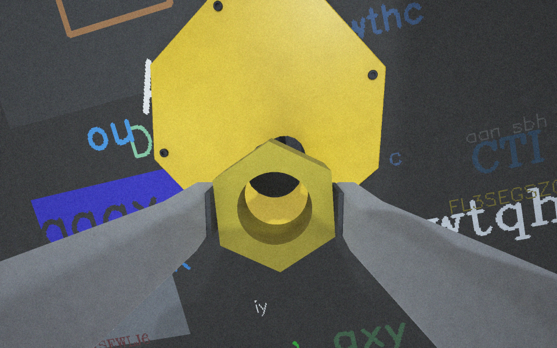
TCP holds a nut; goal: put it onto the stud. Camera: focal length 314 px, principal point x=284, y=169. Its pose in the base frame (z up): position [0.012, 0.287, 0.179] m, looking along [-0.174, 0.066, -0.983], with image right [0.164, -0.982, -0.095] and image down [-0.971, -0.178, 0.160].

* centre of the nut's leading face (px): x=276, y=194
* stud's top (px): x=273, y=170
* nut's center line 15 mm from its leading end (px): x=275, y=204
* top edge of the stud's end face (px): x=273, y=144
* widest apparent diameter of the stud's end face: 53 px
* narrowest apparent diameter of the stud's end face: 51 px
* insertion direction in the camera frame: [0.10, -0.16, 0.98]
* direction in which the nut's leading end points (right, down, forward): [0.00, -0.16, 0.99]
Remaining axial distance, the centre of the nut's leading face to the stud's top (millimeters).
Can't tell exactly from nearly end-on: roughly 0 to 13 mm. A side view would settle it.
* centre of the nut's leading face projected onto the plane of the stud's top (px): x=278, y=190
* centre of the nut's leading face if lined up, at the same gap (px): x=271, y=173
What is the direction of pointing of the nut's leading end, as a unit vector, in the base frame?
[-0.02, 0.09, -1.00]
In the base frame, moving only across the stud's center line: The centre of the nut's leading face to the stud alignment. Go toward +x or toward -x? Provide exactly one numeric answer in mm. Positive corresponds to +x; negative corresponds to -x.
8
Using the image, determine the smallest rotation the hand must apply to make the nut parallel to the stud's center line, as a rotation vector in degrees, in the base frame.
[-5, -1, 0]
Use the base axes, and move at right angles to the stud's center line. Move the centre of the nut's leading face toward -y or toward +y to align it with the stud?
+y
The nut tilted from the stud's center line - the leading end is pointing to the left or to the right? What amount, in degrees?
5° left
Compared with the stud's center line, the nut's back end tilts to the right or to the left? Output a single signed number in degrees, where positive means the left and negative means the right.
-5
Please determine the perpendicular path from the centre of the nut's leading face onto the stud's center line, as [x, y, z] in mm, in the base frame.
[7.9, 3.2, 0.0]
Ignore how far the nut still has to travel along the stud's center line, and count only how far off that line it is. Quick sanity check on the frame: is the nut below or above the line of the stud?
Below
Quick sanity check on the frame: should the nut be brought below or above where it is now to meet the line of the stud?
Above
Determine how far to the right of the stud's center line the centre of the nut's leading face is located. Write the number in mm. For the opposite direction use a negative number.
2
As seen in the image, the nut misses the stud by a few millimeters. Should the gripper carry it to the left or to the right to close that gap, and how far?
To the left, 2 mm
